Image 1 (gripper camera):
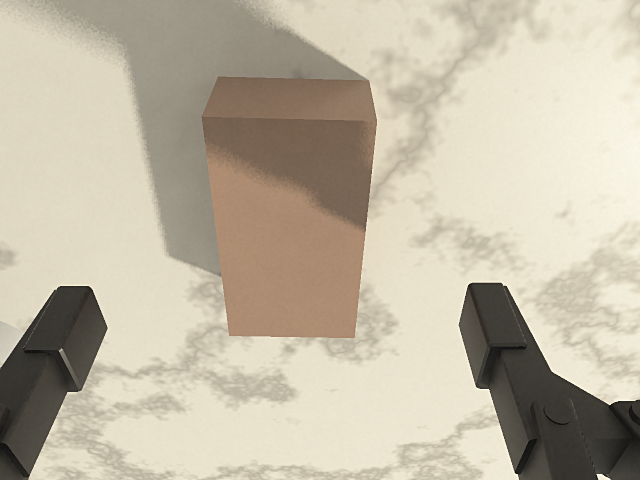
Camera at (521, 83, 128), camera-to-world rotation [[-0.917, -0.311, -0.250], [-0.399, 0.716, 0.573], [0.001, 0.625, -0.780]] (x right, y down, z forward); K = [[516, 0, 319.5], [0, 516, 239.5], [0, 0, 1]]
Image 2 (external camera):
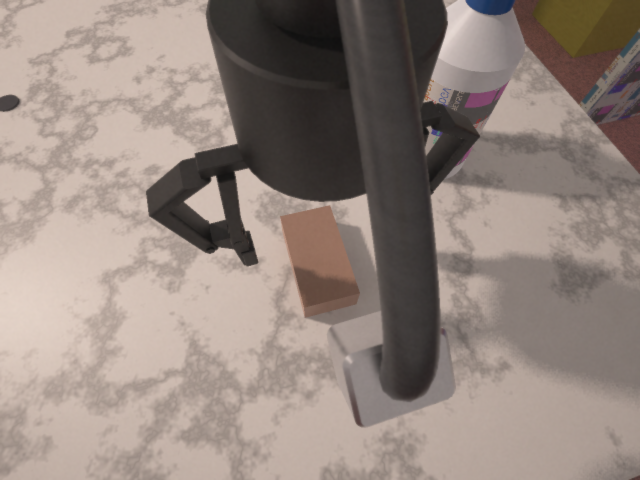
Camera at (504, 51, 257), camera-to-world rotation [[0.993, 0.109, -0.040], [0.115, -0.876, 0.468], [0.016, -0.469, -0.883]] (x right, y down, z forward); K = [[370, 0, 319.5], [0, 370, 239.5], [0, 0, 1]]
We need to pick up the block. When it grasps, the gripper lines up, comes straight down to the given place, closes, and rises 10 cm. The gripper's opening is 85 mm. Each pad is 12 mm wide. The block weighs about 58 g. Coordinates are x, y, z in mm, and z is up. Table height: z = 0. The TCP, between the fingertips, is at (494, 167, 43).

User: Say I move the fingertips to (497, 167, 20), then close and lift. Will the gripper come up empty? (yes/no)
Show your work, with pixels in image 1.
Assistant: Open fingertips: (120, 241) and (435, 238)
Their height above the table: 20 mm
Way in: clear.
The fingers overlap it by 4 mm from their tips.
Width at the pads: 38 mm
Once gripped, the pads press on it head-on.
Weight: about 58 g
Center of mass: (292, 219), 1 mm horizontally from the middle of where it's gripped
The pads can hold that.
Answer: no
